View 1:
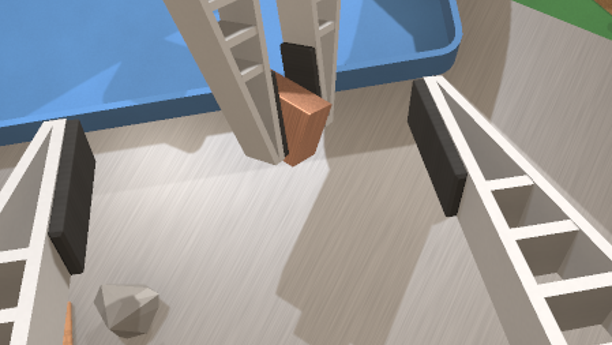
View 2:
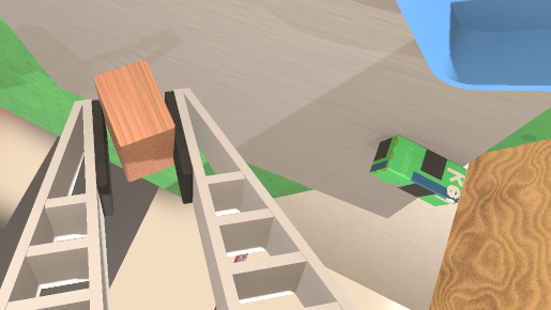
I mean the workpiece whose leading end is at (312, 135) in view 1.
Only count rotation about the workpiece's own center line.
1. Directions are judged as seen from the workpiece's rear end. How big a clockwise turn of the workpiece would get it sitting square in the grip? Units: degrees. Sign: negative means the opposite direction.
13

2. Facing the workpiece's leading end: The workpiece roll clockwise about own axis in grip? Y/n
Yes
